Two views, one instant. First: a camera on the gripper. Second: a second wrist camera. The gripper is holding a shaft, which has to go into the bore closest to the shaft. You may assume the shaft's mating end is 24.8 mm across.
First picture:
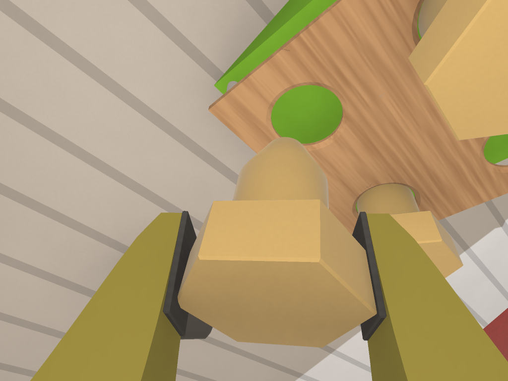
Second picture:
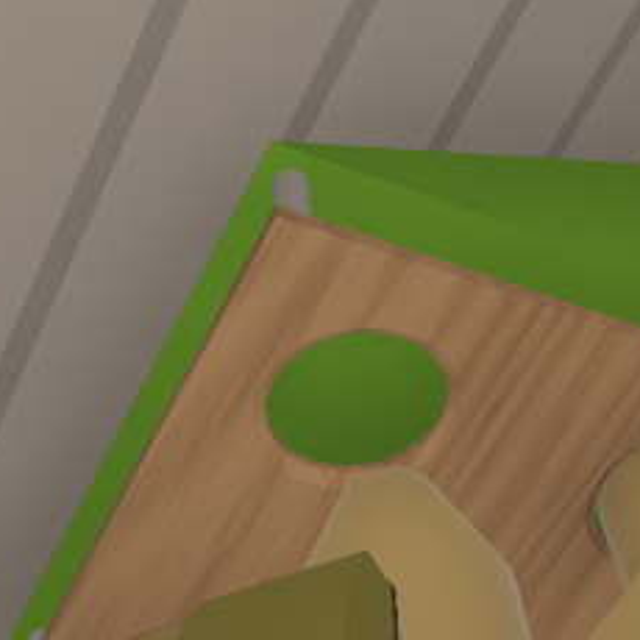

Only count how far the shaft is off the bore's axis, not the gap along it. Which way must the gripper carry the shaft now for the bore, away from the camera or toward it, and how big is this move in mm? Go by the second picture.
Away from the camera, 9 mm.
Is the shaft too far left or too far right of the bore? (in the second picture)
right
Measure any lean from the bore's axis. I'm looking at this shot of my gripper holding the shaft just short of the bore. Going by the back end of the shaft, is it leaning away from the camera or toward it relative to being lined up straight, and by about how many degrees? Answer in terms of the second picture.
Toward the camera, 5°
